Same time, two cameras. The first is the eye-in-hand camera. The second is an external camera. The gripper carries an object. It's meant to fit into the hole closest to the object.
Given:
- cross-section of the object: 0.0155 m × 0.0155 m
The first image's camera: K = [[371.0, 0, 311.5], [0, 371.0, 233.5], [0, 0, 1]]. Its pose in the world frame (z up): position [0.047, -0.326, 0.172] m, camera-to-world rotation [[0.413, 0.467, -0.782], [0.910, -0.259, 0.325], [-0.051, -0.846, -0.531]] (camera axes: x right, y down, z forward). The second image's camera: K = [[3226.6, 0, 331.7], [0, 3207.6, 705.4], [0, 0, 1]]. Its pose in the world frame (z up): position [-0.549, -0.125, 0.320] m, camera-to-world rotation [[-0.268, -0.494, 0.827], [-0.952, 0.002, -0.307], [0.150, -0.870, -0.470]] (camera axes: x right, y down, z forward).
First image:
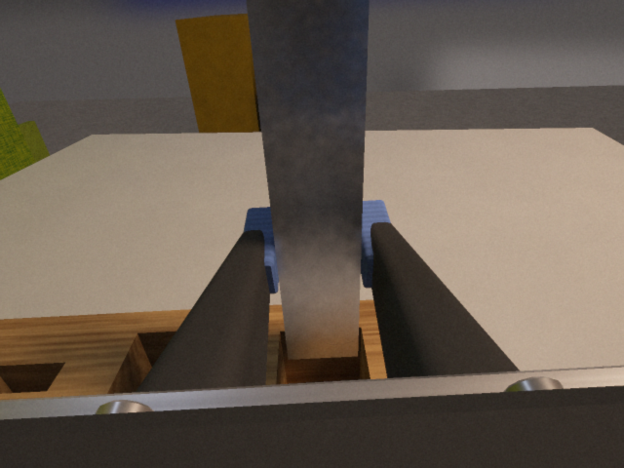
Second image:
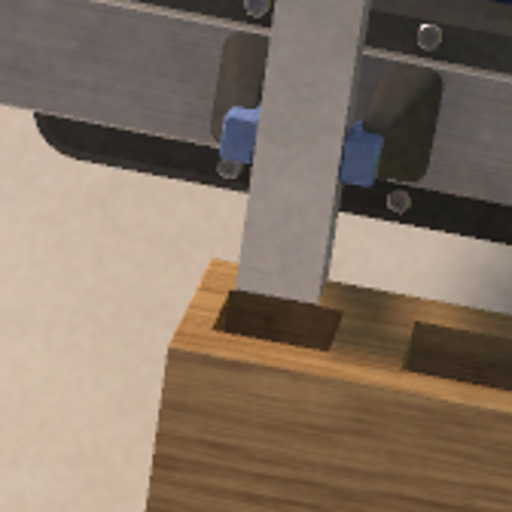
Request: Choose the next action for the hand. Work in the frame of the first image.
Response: It's lined up and straight, so push it straight in.
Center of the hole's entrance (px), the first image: [322, 362]
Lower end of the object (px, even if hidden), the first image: [321, 333]
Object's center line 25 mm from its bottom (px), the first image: [317, 247]
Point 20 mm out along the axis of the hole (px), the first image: [318, 302]
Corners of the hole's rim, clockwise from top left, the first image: [279, 331], [361, 326], [374, 401], [274, 406]
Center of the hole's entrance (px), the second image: [278, 320]
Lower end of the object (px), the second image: [281, 285]
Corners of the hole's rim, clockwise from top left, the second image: [230, 289], [344, 311], [329, 352], [211, 330]
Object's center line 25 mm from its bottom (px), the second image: [300, 158]
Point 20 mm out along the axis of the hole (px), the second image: [294, 220]
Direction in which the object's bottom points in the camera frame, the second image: [-0.14, 0.87, 0.47]
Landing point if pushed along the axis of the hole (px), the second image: [275, 324]
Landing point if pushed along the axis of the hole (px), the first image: [322, 355]
